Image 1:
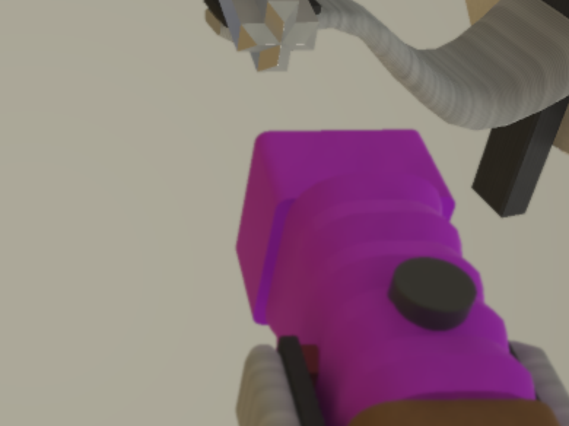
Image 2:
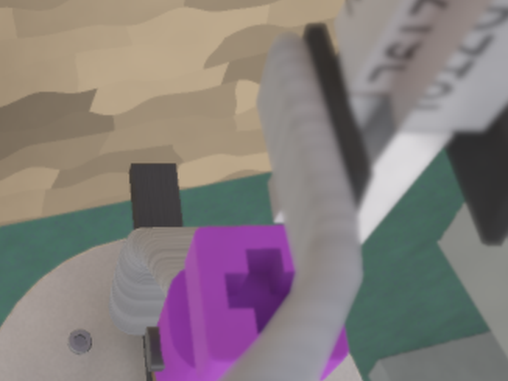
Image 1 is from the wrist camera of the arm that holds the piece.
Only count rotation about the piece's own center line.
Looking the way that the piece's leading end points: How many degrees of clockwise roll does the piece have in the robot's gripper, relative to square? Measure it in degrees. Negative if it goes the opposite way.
0
